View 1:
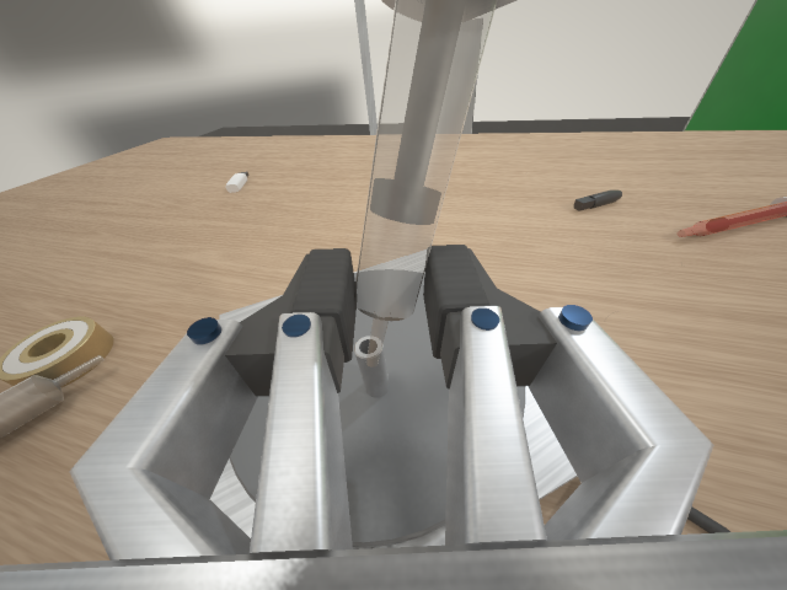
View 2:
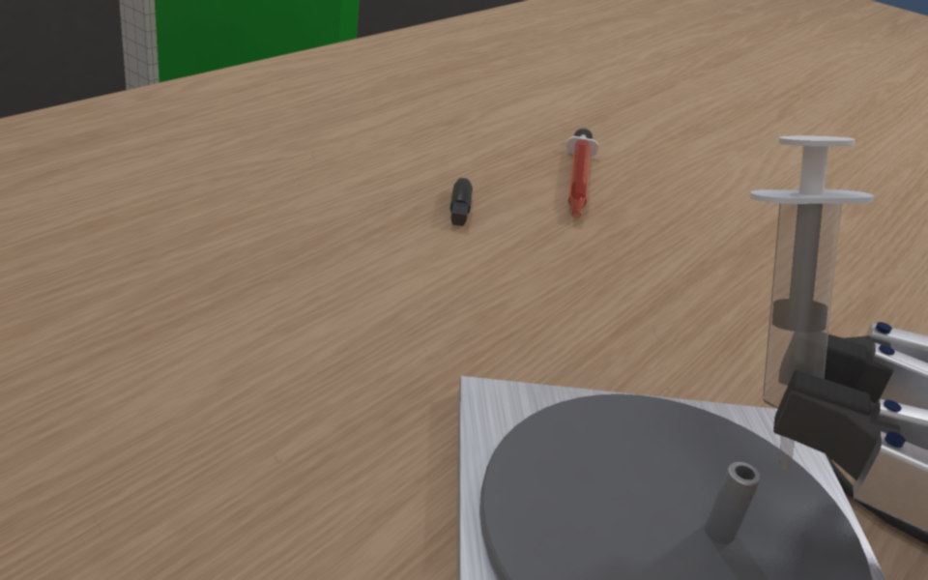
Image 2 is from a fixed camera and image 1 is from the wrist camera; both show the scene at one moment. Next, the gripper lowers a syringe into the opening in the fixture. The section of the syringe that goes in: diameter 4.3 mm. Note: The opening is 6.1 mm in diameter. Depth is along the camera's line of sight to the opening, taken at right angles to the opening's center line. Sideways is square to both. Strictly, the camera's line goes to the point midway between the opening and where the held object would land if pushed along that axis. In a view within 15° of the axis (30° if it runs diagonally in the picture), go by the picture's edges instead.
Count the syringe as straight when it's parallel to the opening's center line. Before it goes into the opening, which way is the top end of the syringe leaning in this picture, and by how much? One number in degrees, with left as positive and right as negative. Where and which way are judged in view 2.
16.1°
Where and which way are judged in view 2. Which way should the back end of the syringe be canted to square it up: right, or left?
It should be canted right.
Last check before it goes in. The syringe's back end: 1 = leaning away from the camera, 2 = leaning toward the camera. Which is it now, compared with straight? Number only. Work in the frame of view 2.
1
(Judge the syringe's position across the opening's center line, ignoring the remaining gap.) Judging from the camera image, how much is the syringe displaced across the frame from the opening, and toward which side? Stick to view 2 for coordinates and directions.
9.5 mm toward the right
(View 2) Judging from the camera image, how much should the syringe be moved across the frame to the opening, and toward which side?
9.5 mm toward the left
